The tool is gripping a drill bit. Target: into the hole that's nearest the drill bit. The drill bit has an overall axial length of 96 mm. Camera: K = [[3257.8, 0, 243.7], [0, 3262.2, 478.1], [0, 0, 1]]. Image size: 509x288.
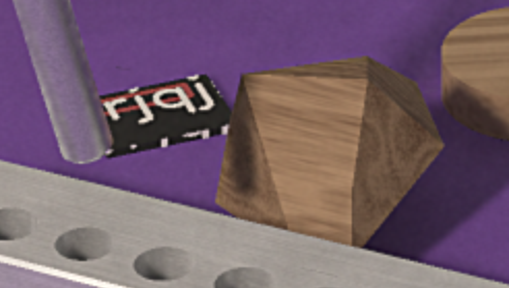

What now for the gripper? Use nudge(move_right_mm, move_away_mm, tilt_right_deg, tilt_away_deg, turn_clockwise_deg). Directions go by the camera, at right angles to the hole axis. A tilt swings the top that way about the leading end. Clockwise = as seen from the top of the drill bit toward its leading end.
nudge(-2.1, -3.7, 11, -1, 0)
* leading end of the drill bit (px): (88, 151)
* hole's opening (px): (85, 243)
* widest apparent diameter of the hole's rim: 61 px
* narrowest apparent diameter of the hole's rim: 33 px
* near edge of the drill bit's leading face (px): (89, 162)
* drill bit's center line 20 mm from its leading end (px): (61, 64)
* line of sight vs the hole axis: 57°
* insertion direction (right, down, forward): [0.04, 0.80, 0.61]
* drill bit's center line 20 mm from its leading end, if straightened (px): (81, 61)
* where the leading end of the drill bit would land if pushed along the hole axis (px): (94, 232)
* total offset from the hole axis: 4.3 mm
